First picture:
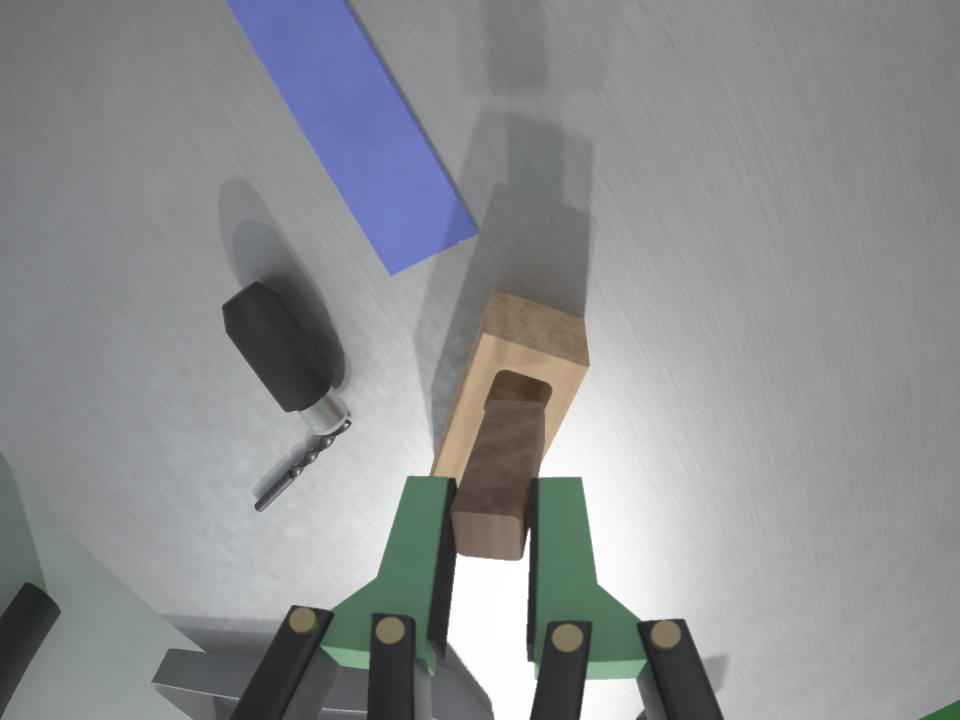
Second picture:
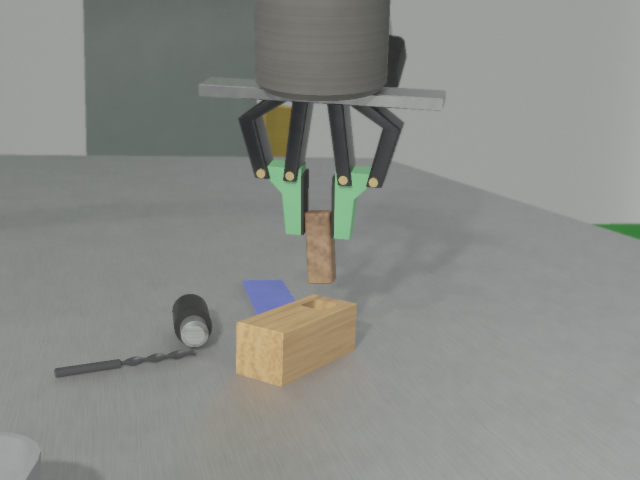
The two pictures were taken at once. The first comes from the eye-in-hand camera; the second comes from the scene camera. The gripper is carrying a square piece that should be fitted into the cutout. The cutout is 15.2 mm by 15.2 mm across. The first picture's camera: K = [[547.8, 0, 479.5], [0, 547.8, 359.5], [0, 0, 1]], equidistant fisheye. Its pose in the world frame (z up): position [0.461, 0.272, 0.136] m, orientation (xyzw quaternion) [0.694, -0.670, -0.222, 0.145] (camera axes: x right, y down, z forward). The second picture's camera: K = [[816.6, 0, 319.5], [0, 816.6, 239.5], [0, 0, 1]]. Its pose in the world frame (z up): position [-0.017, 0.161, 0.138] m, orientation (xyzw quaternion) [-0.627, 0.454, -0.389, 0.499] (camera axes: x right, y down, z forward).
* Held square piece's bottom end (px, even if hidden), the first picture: (516, 423)
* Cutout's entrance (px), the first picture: (517, 399)
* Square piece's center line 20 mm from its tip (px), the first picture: (502, 478)
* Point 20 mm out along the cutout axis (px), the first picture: (512, 449)
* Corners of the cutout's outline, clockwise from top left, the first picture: (498, 366), (555, 385), (535, 430), (480, 413)
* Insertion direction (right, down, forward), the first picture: [0.11, -0.50, 0.86]
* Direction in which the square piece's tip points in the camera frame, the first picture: [0.20, -0.47, 0.86]
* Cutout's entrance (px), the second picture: (319, 304)
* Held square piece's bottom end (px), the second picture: (322, 281)
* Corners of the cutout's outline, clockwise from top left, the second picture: (299, 305), (315, 299), (339, 304), (323, 310)
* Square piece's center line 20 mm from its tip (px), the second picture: (320, 243)
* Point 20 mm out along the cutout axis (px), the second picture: (320, 267)
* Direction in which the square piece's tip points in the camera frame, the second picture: [0.04, 0.99, 0.15]
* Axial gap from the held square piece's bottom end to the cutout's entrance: 12 mm
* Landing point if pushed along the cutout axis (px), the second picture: (321, 304)
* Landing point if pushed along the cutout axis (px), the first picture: (519, 394)
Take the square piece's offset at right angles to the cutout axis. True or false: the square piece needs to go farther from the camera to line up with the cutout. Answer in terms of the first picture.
True
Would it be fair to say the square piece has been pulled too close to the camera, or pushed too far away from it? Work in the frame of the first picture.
pulled
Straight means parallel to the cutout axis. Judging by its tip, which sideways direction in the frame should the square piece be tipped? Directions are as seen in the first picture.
Left
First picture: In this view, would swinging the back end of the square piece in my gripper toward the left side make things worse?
Yes
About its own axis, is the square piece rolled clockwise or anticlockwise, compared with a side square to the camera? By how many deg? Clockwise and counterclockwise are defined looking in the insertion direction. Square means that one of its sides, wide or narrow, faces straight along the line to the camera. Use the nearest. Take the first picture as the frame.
14° anticlockwise
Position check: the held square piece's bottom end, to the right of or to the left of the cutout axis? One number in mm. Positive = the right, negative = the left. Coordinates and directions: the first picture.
0
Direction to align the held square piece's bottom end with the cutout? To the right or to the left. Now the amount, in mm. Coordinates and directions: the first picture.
0 mm
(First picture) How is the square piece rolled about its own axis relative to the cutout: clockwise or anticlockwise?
Anticlockwise
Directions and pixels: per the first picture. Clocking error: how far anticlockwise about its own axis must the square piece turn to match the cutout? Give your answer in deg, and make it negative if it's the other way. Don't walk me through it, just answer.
-21
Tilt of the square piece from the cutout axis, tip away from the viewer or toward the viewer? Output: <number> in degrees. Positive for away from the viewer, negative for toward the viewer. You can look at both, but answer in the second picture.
-3
